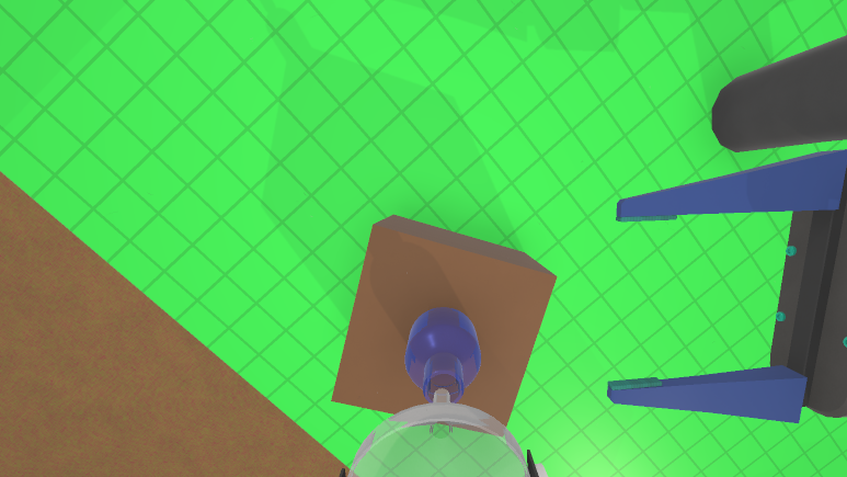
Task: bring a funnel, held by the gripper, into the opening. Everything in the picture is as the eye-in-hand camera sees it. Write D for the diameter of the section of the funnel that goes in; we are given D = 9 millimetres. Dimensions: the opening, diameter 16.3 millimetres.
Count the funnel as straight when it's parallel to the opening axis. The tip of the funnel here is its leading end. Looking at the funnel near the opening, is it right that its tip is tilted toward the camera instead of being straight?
No
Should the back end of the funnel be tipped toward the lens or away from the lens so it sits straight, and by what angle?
Away from the lens, 3°
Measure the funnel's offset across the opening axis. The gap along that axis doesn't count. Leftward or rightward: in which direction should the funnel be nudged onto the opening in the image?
Rightward
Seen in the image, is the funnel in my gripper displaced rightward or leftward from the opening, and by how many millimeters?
Leftward, 1 mm
